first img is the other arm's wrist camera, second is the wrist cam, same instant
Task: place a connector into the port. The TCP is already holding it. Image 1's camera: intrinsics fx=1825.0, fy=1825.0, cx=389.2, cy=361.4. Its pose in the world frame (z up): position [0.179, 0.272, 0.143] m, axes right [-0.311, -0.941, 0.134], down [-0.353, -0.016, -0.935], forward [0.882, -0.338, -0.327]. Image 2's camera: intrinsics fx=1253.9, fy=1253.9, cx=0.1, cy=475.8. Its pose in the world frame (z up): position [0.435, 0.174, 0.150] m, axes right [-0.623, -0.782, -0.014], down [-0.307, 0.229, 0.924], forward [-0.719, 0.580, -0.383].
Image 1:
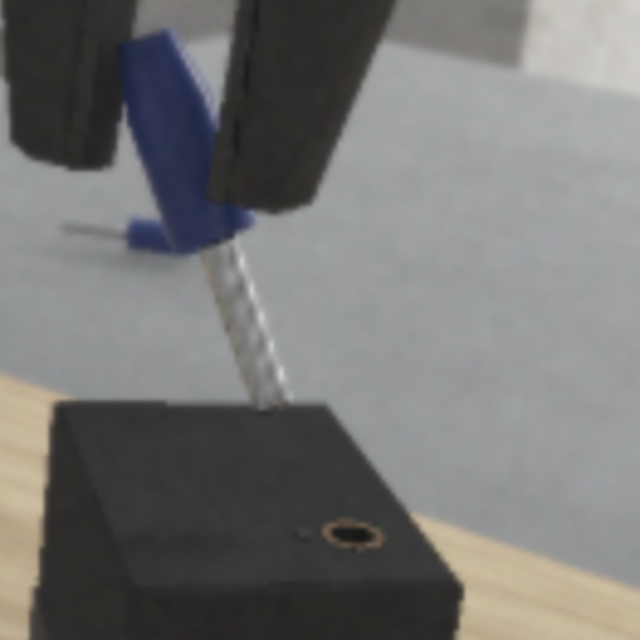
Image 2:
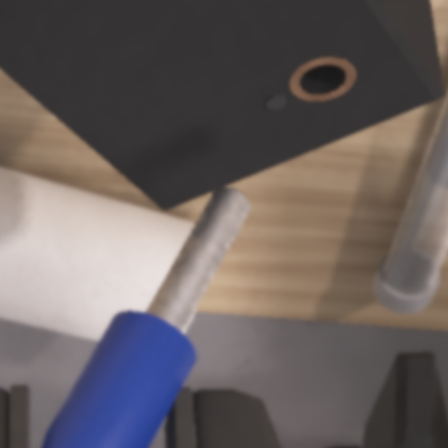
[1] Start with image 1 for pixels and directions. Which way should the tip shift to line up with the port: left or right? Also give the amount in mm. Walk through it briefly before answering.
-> Tip at [274, 409], port at [352, 534]
Gap along the axis ≈ 12.2 mm
Pushed straight in, it lands at [260, 520]
Its miss has a component of 92.9 px left
Scale that way ≈ 9.84 px/mm
Offset = 92.9 / 9.84 = 9.4 mm
Final answer: 9.4 mm right
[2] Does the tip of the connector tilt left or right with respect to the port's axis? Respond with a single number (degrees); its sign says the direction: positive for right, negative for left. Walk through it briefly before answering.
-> Tip at [274, 409]
30 mm back along its center line: [174, 120]
If it were straight, that would be at [310, 113]
The difference has a component of 138.3 px left
At about 10.5 px/mm, that's 138.3 / 10.5 = 13.2 mm
Its rear end leans asin(13.2 / 30) = 26° that way, so its tip points right
Final answer: 26
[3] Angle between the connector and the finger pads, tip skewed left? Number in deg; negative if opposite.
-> -28
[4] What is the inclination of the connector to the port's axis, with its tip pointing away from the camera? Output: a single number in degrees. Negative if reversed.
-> -10
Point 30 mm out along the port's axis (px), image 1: [392, 252]
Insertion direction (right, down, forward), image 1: [-0.13, 0.94, 0.33]
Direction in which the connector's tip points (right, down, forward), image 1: [0.31, 0.94, 0.16]
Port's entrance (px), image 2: [322, 79]
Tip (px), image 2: [233, 197]
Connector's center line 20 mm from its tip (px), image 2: [144, 357]
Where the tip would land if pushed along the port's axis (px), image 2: [226, 95]
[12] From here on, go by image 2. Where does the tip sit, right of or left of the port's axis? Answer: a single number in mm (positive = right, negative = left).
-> -9.5
